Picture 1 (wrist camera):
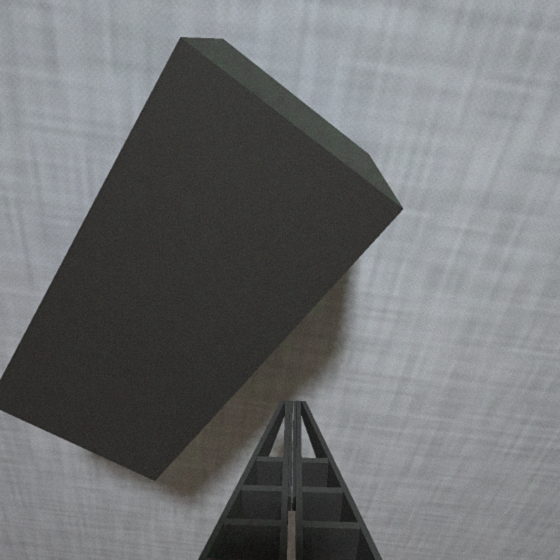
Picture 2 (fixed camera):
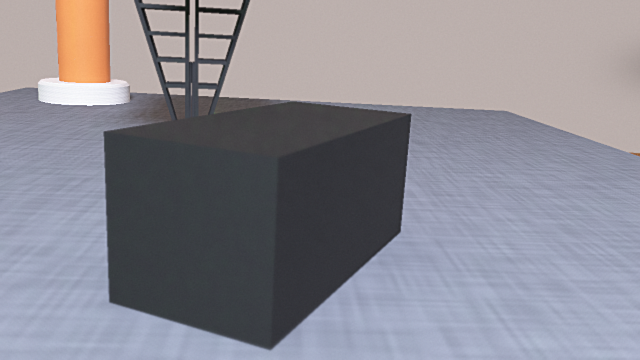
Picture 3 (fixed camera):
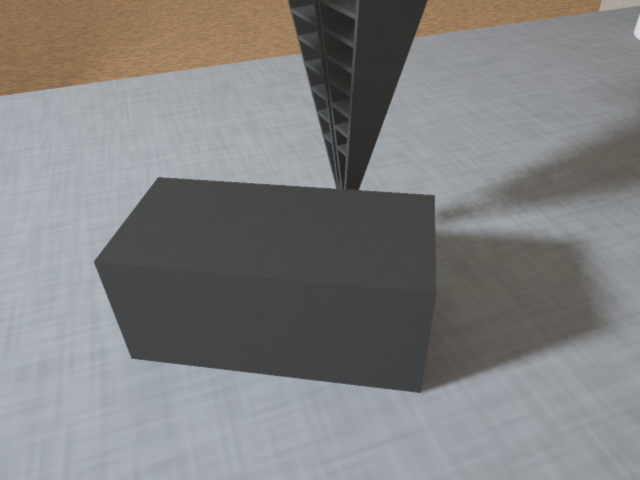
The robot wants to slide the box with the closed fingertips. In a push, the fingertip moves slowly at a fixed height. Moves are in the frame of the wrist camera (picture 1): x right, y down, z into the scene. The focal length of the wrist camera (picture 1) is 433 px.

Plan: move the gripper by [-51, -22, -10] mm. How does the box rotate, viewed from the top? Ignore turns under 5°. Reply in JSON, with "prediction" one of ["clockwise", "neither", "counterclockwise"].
{"prediction": "clockwise"}

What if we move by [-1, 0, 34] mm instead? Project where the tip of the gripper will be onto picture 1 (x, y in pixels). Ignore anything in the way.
[289, 383]

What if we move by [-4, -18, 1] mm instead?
[281, 353]

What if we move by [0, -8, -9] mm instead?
[293, 390]

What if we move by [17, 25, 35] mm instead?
[332, 442]

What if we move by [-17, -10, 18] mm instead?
[247, 367]

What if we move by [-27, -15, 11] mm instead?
[216, 357]

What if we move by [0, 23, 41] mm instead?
[290, 432]
